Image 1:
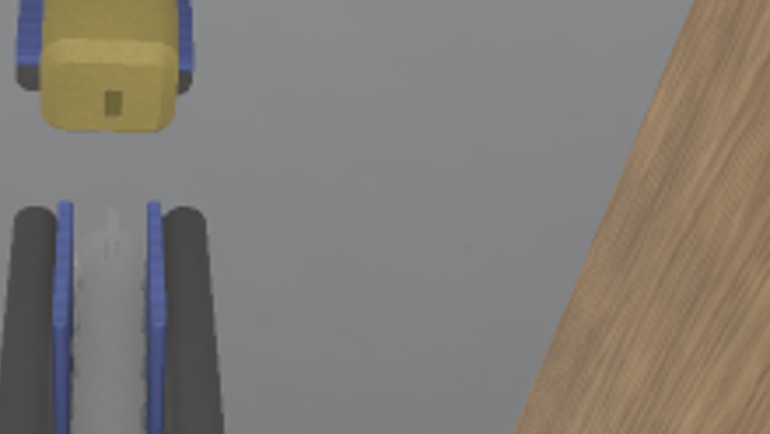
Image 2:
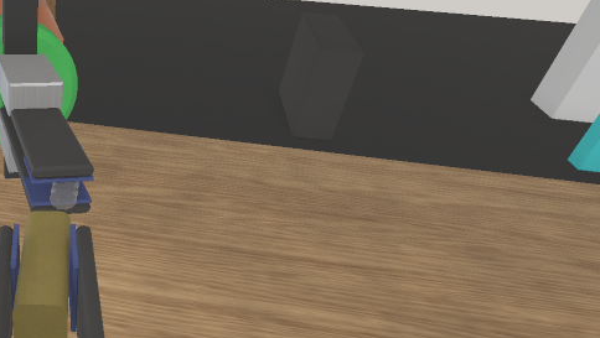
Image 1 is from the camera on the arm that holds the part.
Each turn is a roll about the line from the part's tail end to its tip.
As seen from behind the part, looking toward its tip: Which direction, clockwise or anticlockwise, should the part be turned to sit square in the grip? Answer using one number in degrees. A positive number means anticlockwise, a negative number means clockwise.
0
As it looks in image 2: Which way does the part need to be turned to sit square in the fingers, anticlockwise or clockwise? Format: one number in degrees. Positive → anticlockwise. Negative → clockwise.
0
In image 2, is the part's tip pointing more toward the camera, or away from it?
toward
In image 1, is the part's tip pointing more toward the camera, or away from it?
away
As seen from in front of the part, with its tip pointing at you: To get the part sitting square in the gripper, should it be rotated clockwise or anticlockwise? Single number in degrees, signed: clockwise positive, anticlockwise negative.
0
